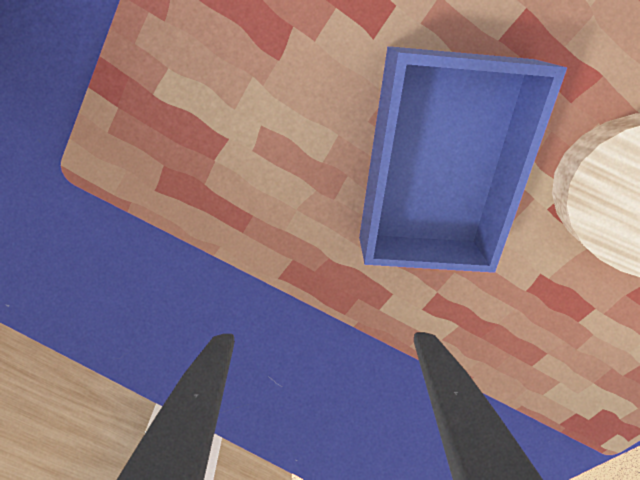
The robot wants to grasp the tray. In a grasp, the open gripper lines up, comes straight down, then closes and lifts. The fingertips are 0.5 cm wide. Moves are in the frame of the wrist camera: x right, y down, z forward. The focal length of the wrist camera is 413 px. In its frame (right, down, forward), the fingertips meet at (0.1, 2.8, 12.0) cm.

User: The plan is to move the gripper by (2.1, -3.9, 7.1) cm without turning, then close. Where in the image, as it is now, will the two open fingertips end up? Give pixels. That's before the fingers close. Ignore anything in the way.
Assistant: (312, 217) and (424, 217)

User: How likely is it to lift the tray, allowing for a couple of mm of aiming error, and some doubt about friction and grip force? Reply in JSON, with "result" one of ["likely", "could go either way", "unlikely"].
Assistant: {"result": "unlikely"}

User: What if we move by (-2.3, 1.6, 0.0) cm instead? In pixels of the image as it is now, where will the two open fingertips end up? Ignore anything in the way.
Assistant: (153, 392) and (333, 390)

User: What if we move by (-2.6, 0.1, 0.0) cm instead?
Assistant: (143, 343) and (322, 342)

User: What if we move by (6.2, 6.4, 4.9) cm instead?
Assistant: (410, 466) and (537, 464)
